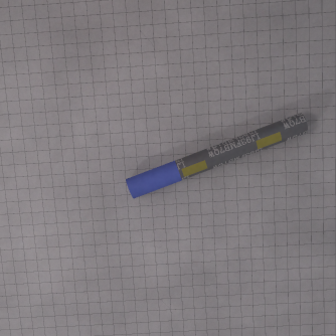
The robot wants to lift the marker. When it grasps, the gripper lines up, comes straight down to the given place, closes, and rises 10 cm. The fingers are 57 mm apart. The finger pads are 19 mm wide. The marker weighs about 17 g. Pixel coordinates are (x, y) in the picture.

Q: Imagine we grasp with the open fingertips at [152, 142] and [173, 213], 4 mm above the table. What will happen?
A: It's held firmly, and lifts cleanly.
